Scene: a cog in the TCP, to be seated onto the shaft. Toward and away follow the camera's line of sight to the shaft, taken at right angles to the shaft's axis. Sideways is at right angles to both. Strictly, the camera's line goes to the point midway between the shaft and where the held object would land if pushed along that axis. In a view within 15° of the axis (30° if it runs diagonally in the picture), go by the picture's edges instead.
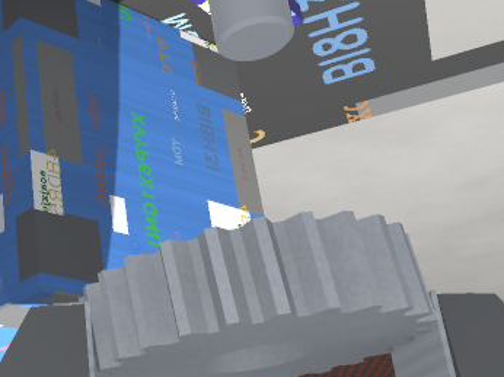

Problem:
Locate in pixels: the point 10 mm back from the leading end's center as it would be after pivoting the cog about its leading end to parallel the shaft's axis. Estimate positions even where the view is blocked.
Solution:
(246, 342)
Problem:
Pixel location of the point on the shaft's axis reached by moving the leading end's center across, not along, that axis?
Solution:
(302, 272)
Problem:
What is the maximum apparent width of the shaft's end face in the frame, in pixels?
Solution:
70
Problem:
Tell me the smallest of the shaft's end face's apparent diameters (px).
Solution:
35
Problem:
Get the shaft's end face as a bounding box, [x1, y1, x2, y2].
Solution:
[221, 22, 290, 61]
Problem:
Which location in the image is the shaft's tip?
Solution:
(255, 42)
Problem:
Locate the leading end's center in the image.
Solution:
(235, 277)
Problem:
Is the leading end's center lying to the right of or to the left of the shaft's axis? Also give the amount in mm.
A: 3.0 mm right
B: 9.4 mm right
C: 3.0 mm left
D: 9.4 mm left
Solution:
D
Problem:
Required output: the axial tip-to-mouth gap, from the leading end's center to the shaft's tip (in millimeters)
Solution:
41.3
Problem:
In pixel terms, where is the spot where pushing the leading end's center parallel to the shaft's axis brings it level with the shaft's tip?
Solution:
(196, 48)
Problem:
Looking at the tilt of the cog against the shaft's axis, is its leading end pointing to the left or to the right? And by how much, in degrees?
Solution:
4° left
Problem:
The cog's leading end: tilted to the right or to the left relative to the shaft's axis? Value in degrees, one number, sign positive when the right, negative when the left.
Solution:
-4
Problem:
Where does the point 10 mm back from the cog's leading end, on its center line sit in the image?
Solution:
(251, 341)
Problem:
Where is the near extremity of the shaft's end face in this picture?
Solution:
(253, 24)
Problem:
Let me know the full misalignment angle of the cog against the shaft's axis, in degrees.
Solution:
4
